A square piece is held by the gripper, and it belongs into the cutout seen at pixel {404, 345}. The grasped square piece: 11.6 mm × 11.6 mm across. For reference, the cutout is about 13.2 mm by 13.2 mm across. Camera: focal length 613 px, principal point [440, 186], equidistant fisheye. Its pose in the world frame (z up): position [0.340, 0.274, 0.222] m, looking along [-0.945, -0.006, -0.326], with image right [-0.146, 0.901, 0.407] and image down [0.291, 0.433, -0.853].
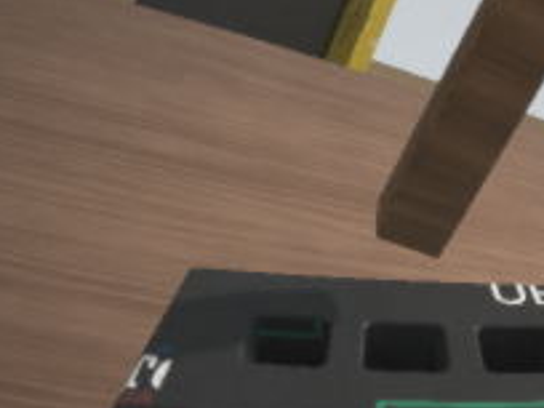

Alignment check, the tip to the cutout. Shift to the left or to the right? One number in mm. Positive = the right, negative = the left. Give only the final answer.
1
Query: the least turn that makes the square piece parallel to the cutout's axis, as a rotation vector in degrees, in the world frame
[22, -5, -3]
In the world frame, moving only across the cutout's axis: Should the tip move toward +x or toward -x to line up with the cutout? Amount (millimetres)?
14 mm +x
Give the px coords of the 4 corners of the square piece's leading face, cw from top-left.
[377, 198], [436, 220], [440, 259], [375, 237]
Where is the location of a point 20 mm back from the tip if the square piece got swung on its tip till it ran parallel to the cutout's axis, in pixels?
[416, 114]
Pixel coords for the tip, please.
[407, 228]
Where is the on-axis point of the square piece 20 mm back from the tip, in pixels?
[460, 132]
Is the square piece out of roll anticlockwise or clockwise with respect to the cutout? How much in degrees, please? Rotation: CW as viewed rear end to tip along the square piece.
2 deg anticlockwise
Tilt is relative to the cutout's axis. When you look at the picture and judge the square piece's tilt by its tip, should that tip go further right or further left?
The tip should go further right.
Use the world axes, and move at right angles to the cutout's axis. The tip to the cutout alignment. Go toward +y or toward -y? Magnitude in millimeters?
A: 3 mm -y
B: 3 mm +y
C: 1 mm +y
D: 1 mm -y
B
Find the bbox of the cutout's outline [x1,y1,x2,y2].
[361, 320, 449, 371]
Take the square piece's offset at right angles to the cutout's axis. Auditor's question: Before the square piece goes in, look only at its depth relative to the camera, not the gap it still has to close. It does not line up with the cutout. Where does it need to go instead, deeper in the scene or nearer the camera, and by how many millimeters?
Nearer the camera, 15 mm
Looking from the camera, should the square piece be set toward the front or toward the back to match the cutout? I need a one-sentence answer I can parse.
It should be set toward the front.
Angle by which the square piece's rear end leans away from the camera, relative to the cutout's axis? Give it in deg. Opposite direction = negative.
-9
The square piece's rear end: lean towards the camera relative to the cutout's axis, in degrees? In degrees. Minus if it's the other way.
9
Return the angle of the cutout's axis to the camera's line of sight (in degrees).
55
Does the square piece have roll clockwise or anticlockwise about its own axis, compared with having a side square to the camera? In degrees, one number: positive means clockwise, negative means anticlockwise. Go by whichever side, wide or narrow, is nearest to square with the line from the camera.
-17
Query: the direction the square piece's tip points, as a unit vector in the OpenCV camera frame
[-0.44, 0.78, 0.44]
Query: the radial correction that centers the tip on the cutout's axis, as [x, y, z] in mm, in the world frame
[14.4, 3.4, 0.5]
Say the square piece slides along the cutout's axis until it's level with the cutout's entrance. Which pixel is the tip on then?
[402, 297]
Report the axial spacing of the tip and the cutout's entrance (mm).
14
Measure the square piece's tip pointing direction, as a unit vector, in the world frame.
[-0.13, -0.06, -0.99]
